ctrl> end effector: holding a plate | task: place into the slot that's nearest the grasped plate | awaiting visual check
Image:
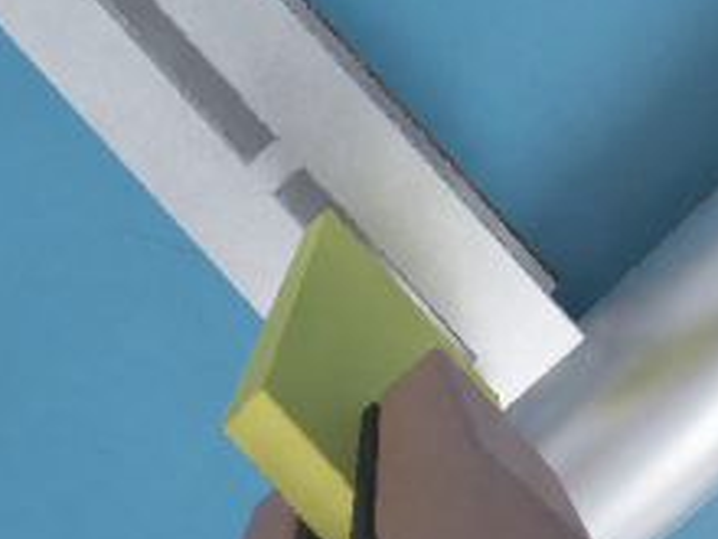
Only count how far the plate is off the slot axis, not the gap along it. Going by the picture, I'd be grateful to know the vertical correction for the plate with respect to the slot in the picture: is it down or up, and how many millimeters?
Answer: Up, 4.8 mm

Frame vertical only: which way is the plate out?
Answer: Toward the bottom

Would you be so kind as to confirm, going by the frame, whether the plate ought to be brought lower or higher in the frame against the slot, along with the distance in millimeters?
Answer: Higher, 4.8 mm

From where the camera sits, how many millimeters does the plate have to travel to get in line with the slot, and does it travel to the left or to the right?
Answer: 4.3 mm, to the left

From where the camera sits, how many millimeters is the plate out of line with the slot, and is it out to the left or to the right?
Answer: 4.3 mm, to the right
